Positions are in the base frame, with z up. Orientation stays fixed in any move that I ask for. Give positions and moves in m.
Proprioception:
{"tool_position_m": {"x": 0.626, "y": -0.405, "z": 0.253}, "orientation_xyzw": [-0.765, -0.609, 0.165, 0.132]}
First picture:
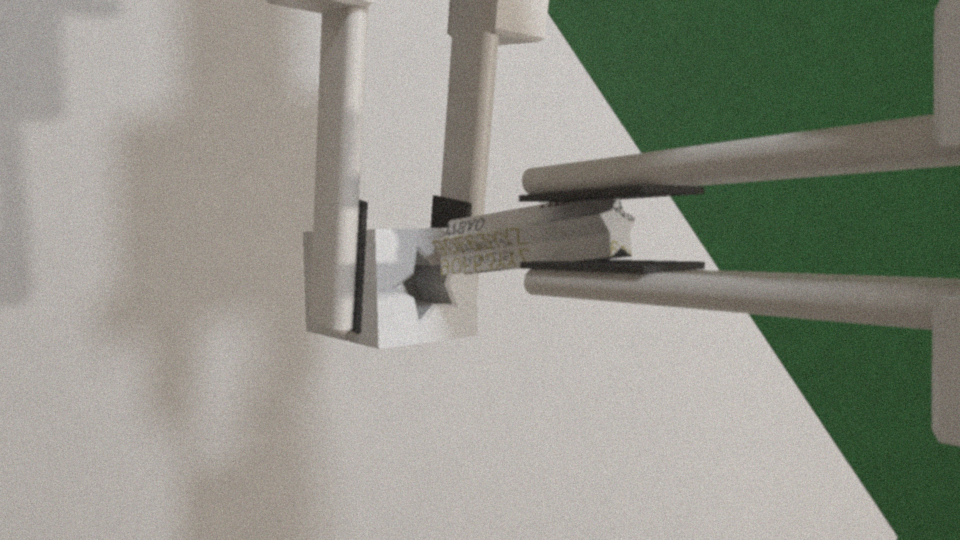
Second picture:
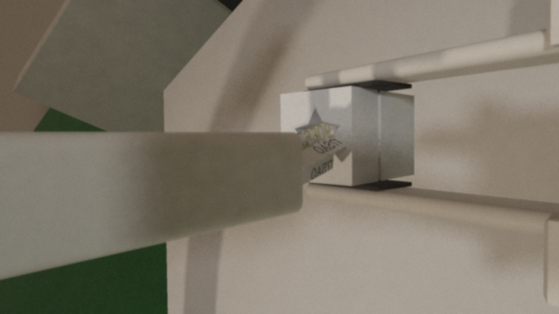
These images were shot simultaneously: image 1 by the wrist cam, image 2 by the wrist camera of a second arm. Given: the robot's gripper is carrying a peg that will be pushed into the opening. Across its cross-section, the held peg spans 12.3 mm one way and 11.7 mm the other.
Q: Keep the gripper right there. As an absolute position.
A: {"x": 0.626, "y": -0.405, "z": 0.253}
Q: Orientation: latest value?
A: [-0.765, -0.609, 0.165, 0.132]
